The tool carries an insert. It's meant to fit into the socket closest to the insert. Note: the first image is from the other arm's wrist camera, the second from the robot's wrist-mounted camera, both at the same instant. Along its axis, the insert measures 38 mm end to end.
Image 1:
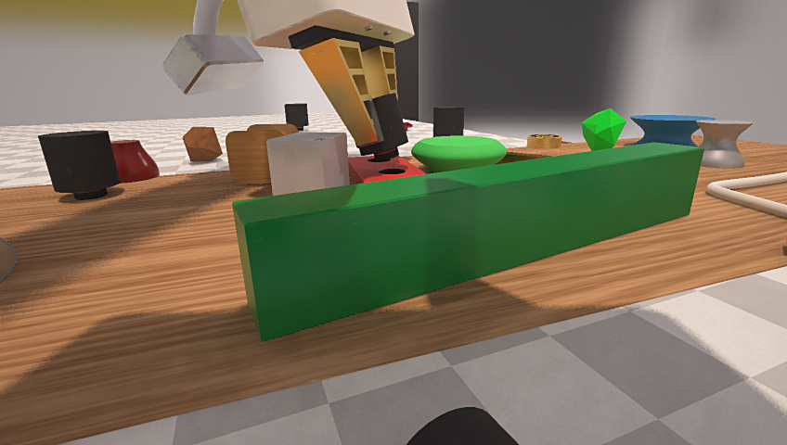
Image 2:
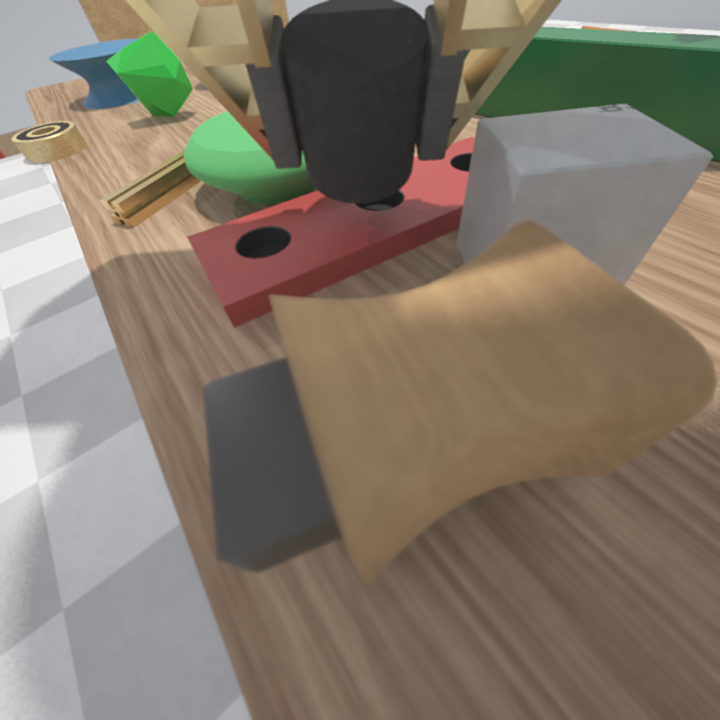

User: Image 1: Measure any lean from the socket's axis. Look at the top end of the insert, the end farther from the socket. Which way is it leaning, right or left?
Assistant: Left
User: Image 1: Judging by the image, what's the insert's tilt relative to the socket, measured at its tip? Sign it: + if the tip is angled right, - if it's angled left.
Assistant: 15°
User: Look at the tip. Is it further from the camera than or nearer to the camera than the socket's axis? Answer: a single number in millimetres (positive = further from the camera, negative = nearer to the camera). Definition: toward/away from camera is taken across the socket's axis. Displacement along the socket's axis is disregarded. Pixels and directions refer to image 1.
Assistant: 7
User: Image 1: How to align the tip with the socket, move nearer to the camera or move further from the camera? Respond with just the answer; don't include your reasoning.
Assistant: nearer
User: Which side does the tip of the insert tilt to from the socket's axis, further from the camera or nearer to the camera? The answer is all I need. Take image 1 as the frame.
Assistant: nearer
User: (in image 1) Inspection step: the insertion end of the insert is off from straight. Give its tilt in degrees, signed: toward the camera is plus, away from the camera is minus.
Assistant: 3°
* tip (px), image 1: (387, 158)
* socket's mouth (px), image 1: (392, 171)
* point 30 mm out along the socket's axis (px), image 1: (391, 124)
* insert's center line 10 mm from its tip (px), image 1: (383, 143)
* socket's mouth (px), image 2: (379, 197)
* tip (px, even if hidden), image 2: (360, 183)
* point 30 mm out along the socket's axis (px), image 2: (375, 92)
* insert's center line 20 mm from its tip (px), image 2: (357, 119)
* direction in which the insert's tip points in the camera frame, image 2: [0.04, 0.39, 0.92]
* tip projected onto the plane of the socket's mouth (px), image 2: (362, 206)
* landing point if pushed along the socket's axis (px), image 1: (387, 169)
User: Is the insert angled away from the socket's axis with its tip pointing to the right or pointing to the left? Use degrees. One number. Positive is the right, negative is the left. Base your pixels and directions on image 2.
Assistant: -2
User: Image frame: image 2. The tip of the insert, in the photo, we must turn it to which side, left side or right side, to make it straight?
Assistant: right
